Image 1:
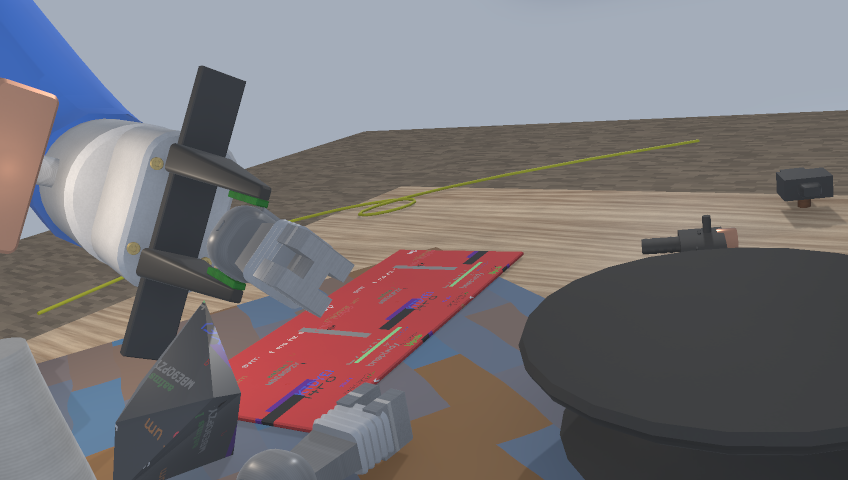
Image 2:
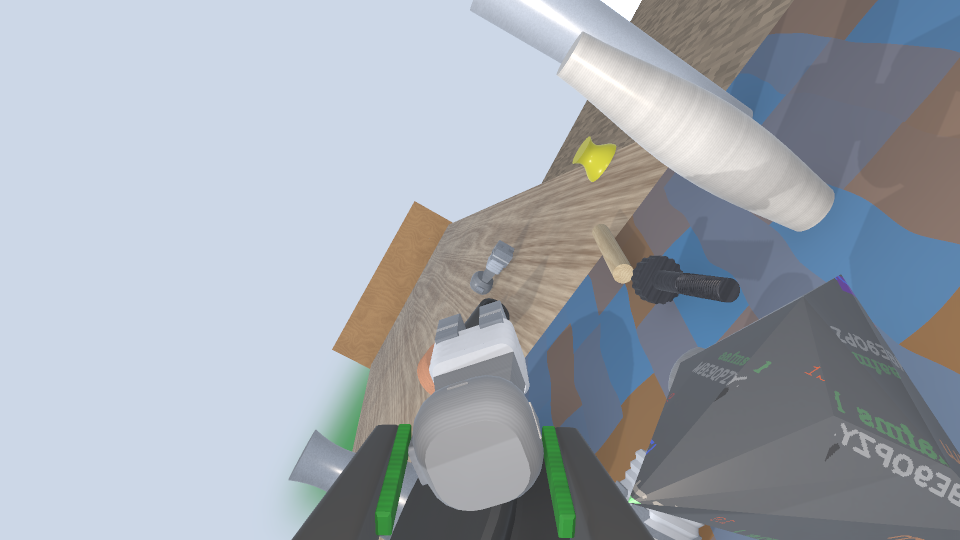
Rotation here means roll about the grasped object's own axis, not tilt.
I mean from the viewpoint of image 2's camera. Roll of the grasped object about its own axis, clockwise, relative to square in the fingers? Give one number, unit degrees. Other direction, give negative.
-20.3

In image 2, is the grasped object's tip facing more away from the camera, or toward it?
Away
